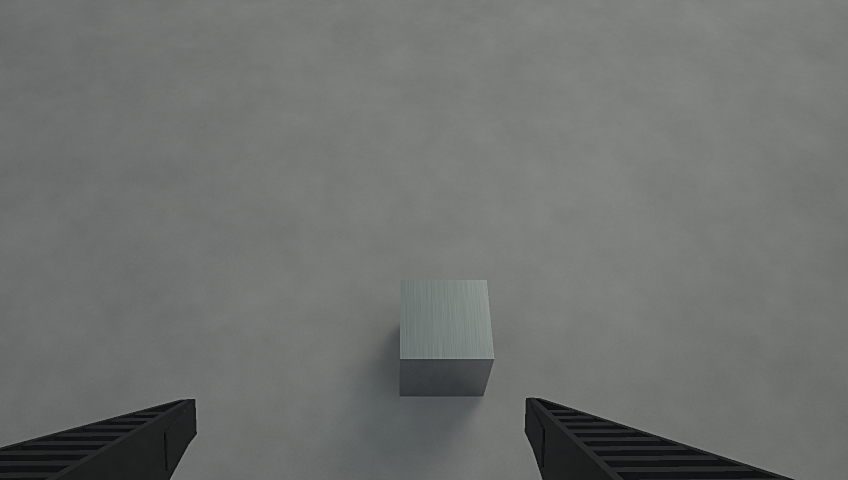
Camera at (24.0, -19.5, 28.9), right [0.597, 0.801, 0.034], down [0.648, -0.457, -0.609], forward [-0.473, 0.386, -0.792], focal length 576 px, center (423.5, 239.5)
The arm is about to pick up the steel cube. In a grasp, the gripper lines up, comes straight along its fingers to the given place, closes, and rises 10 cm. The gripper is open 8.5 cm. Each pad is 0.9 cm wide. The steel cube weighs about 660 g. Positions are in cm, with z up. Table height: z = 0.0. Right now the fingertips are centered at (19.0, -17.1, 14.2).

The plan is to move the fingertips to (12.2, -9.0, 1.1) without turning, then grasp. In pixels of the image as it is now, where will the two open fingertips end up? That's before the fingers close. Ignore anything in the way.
(353, 320) and (508, 320)

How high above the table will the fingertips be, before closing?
1.1 cm

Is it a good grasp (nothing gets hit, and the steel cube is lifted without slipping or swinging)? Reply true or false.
true

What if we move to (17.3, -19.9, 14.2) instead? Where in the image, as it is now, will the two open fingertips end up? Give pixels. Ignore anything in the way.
(64, 427) and (402, 425)
